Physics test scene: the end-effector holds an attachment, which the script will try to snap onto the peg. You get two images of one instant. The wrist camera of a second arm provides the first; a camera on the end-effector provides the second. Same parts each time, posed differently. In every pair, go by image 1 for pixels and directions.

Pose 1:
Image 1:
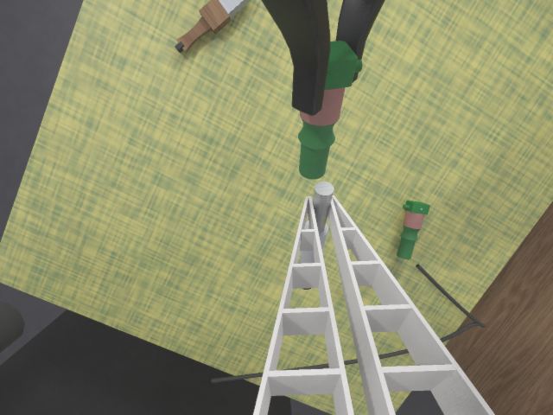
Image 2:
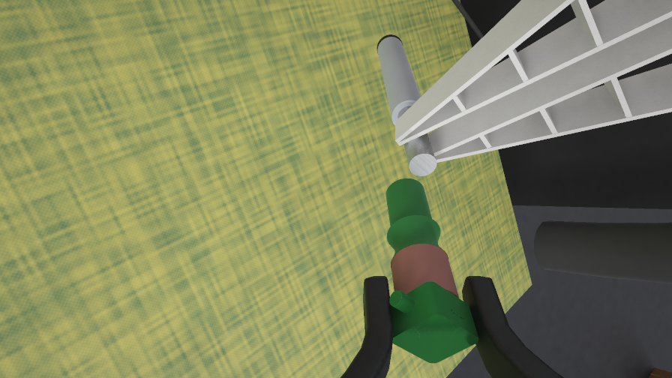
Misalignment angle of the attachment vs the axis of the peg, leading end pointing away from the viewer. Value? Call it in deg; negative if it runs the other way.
0
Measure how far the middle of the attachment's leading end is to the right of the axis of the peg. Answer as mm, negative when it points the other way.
-9
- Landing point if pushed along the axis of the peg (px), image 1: (311, 172)

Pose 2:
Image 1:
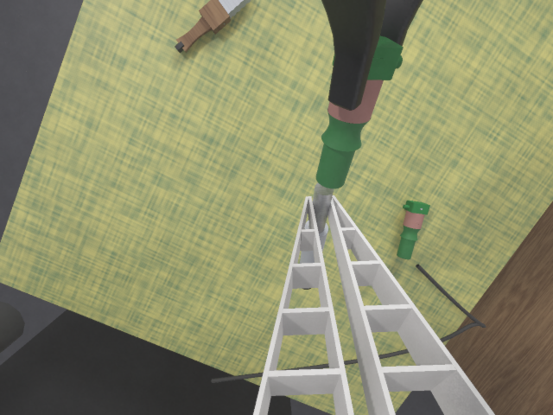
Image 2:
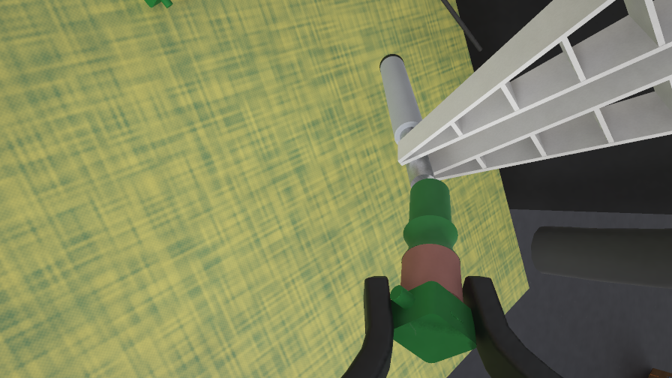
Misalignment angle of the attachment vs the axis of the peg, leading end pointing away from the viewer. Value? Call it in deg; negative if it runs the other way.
-9
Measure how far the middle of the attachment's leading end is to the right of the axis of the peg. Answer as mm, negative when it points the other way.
2
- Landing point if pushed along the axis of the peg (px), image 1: (327, 191)

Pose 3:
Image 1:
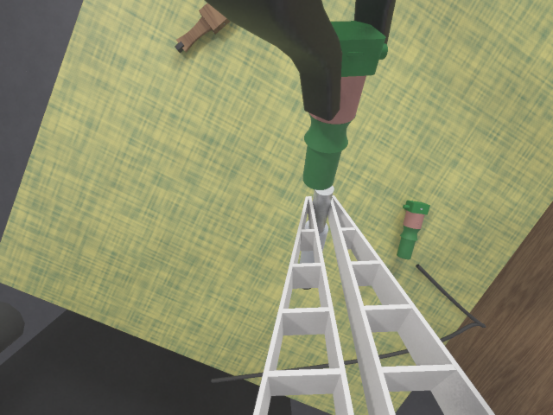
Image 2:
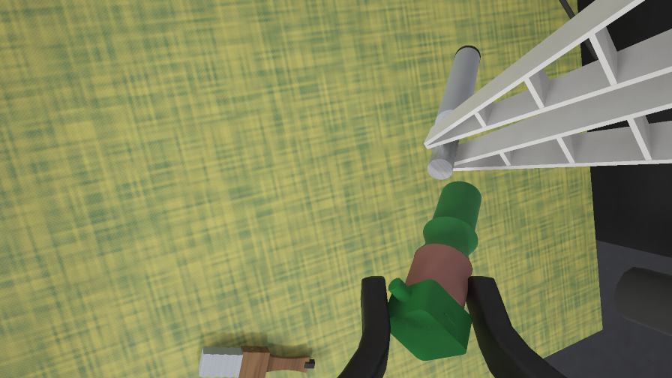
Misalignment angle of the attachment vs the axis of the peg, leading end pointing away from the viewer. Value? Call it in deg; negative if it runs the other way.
-3
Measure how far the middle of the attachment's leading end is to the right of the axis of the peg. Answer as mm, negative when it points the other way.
-4
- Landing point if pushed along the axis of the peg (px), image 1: (314, 199)

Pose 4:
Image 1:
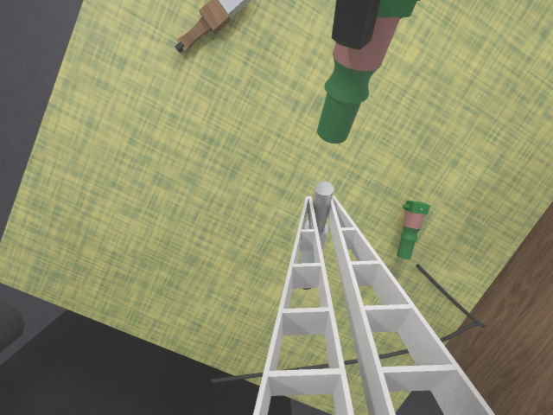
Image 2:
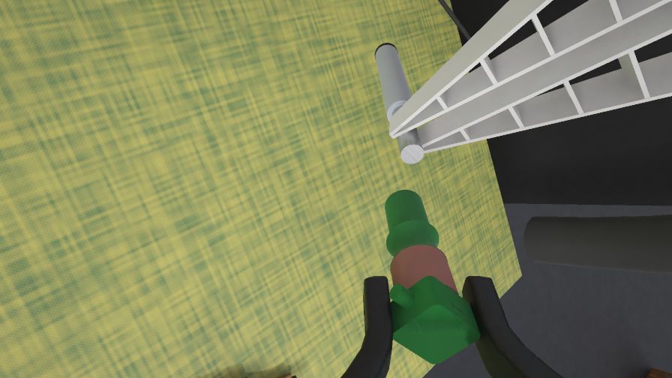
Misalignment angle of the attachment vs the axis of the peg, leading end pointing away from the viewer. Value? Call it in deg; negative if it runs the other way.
3
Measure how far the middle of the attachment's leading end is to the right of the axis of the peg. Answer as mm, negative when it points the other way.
-1
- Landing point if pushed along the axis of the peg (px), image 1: (324, 177)

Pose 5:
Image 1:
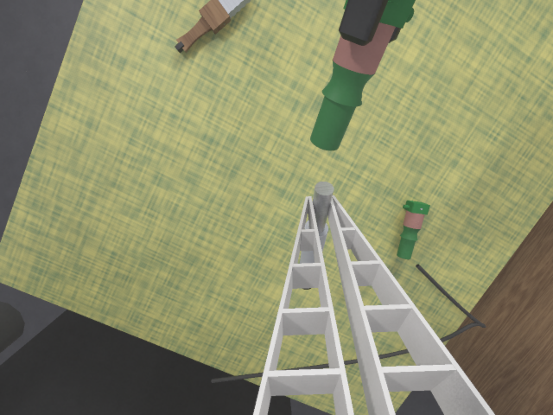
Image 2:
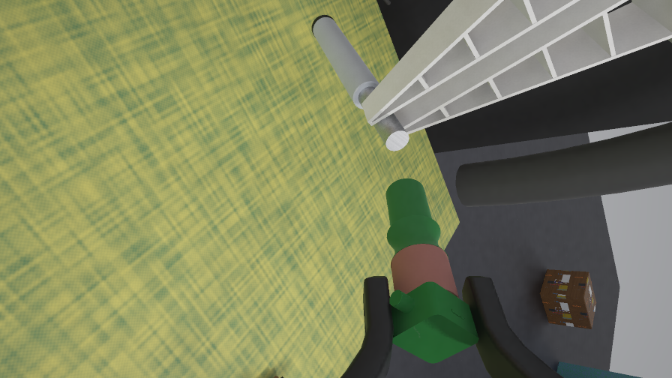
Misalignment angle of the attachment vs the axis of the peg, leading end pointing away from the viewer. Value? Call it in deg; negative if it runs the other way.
-13
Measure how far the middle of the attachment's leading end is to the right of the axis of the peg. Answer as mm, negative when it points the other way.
-4
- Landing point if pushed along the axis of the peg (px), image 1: (318, 176)
